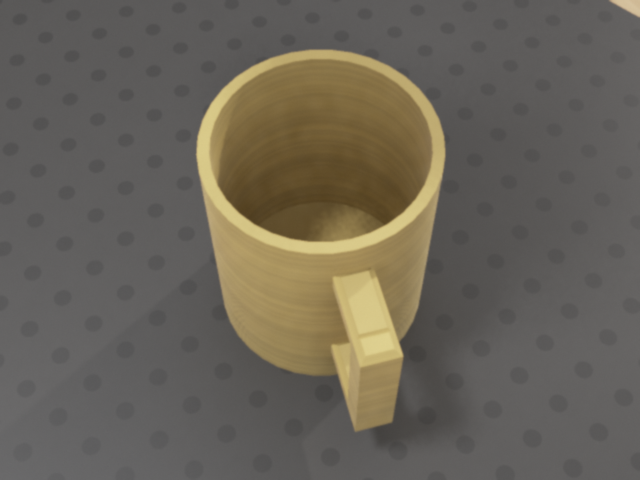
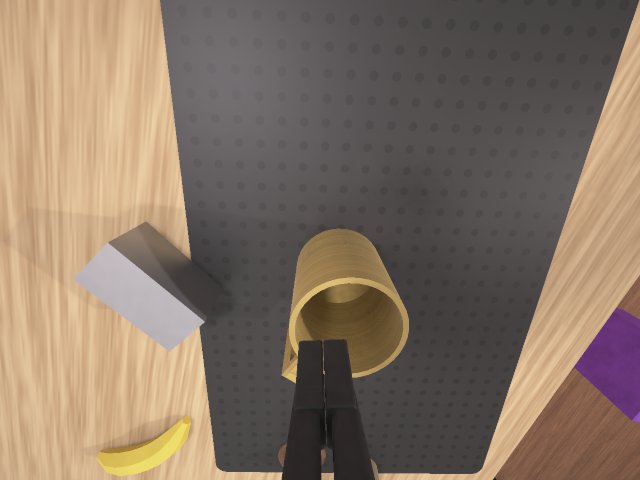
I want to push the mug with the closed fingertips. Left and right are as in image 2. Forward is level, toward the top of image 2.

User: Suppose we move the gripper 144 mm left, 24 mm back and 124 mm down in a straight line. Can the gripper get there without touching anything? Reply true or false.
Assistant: false
